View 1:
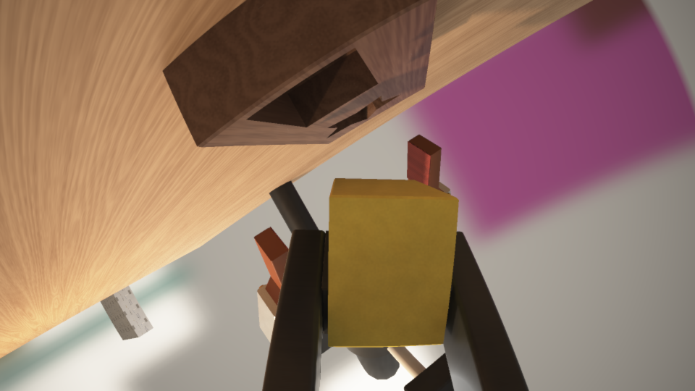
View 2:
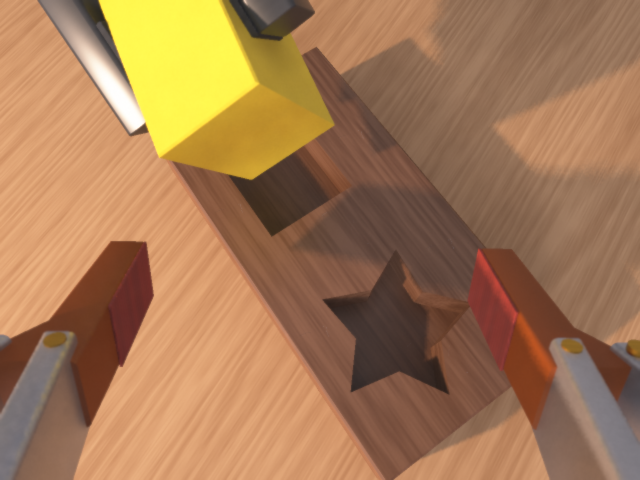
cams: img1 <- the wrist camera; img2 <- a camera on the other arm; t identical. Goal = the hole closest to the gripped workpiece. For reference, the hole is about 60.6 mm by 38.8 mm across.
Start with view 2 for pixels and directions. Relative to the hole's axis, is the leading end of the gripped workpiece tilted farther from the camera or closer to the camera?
farther
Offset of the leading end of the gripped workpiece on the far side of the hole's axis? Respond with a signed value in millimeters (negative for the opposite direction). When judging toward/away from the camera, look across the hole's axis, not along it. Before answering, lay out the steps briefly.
View 2: leading end at (260, 83), hole at (271, 155)
View 1: leading end at (383, 185), hole at (324, 97)
Let g be the gap along the axis, d the offset away from view 2's camera, and s the offset to the right in view 2
s ≈ 0.5 mm
In view 2 it looks 24.8 mm out along the axis: 0.49 g + 0.87 d = 24.8
In view 1 it looks 36.2 mm out along the axis: 0.97 g - 0.24 d + 0.07 s = 36.2
Solving: g = 38.9 mm, d = 6.6 mm
So: +6.6
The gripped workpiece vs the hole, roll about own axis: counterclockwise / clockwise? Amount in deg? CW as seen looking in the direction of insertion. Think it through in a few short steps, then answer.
Across its leading end, its midline runs from (224, 110) to (299, 54)
Matched to the hole, that would run from (229, 118) to (294, 46)
So it's rolled about 13° clockwise
So: 13° clockwise
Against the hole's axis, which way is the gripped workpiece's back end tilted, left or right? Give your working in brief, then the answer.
Leading end at (260, 83)
30 mm back along its center line: (206, 53)
If it were straight, that would be at (250, 20)
The difference has a component of 49.4 px left
At about 3.41 px/mm, that's 49.4 / 3.41 = 14.5 mm
Its back end leans asin(14.5 / 30) = 29° that way, so its leading end points right
So: left
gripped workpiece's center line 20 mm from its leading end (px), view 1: (381, 241)
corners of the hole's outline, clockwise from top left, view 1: (245, 119), (355, 47), (378, 83), (306, 127)
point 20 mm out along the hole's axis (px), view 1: (351, 143)
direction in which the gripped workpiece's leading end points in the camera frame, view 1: [0.02, -0.99, -0.13]
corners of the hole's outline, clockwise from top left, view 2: (193, 125), (270, 82), (352, 185), (271, 236)
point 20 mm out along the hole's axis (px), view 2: (266, 129)
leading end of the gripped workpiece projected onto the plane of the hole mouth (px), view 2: (270, 141)
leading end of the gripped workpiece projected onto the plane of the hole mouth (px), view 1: (328, 90)
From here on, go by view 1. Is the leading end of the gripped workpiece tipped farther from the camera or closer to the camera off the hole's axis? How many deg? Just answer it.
4° closer
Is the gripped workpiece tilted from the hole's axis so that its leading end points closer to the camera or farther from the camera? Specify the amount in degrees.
4° closer
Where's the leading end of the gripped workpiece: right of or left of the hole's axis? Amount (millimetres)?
2.4 mm right
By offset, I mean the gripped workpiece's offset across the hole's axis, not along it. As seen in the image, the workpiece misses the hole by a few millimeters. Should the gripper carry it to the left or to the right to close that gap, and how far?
To the left, 2.4 mm
